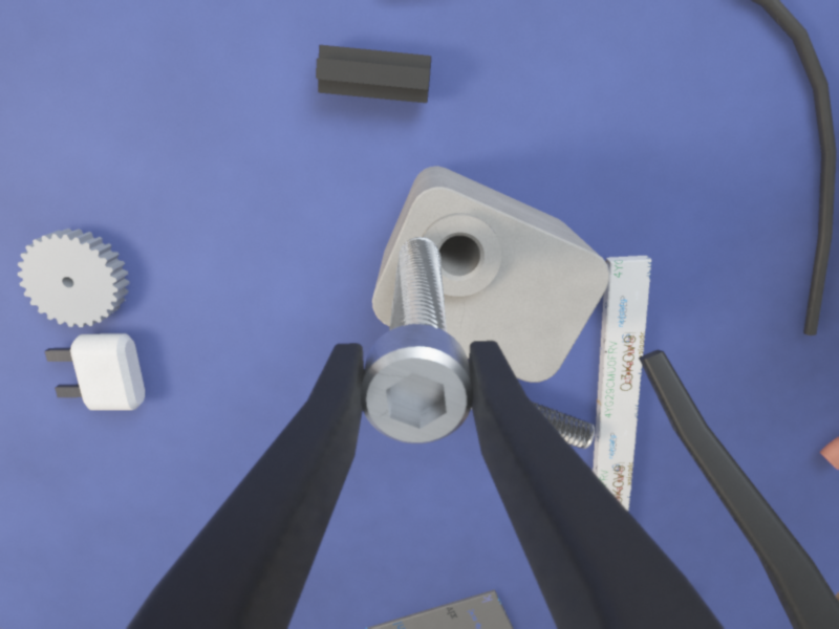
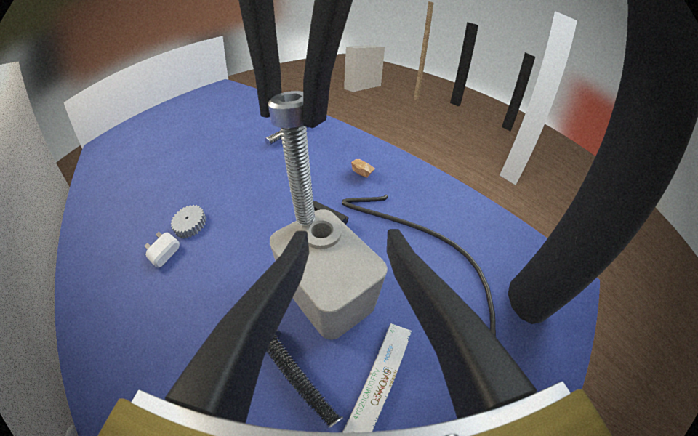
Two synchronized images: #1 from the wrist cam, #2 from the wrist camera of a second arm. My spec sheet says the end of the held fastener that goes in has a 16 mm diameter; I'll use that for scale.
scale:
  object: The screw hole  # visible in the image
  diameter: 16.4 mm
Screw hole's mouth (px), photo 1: (459, 256)
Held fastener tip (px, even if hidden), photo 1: (419, 256)
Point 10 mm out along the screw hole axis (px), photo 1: (461, 264)
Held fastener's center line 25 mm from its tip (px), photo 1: (419, 279)
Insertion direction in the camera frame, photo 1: [0.01, -0.36, 0.93]
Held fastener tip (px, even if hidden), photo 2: (305, 218)
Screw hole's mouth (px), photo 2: (321, 229)
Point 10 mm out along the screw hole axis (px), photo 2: (320, 220)
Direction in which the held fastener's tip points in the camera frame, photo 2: [-0.03, 0.66, 0.75]
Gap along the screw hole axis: 3.2 mm
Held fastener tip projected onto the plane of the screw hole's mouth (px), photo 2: (305, 221)
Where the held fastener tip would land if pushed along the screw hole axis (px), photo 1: (419, 254)

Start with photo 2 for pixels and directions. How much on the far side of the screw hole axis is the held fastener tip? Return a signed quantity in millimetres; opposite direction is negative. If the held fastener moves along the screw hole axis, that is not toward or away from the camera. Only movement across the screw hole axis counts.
+10.0

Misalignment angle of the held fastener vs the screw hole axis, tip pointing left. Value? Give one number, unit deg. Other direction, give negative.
-2

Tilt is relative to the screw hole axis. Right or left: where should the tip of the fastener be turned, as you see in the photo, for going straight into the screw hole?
left

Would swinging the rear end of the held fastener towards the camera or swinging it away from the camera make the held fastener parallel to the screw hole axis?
Away

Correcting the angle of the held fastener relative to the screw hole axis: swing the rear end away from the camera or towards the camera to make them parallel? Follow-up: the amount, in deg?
2 deg away
